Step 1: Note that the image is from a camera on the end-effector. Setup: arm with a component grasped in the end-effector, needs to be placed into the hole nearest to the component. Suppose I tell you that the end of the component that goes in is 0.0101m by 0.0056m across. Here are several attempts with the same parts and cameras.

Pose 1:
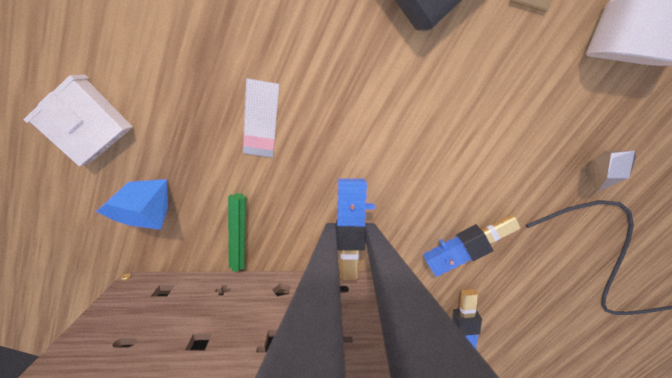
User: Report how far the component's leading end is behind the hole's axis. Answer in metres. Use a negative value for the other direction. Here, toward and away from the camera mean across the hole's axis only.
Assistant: -0.0019

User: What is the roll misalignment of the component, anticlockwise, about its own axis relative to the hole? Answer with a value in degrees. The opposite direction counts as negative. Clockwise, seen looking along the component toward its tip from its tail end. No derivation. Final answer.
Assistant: 0

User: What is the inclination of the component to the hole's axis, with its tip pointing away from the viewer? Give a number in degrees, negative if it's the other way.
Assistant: -8

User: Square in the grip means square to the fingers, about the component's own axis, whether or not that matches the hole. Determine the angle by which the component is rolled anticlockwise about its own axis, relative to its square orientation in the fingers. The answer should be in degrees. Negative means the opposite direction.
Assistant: 0
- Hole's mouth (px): (340, 289)
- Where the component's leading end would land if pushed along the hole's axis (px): (348, 291)
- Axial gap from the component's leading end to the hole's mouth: 0.0105 m

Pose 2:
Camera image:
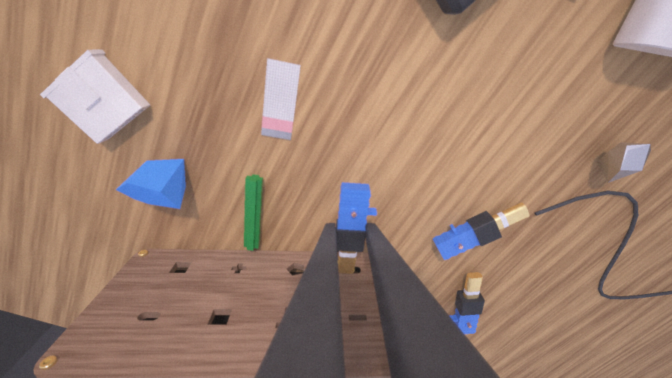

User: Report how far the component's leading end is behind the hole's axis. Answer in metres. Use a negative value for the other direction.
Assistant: -0.0042

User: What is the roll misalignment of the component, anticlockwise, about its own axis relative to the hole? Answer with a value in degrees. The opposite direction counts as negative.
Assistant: -2

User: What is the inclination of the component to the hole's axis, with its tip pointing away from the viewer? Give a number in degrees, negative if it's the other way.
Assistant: 2

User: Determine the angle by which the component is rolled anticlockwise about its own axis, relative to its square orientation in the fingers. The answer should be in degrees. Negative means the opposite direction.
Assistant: -2
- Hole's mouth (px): (352, 269)
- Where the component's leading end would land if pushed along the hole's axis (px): (345, 274)
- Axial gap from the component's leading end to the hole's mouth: 0.0030 m

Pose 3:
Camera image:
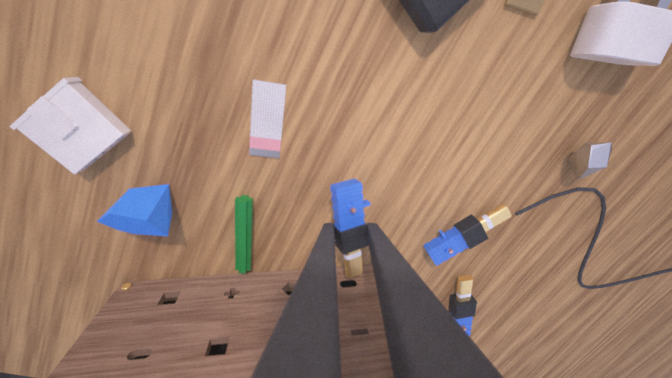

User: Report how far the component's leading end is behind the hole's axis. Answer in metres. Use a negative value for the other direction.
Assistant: -0.0027

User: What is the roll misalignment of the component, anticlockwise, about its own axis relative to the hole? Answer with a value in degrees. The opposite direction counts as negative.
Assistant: 17

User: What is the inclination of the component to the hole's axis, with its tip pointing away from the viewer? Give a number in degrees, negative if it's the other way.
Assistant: 0

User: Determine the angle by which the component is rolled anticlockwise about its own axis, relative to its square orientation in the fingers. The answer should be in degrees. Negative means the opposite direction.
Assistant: 22
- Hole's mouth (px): (348, 283)
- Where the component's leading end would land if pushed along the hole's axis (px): (353, 287)
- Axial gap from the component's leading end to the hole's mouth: 0.0106 m
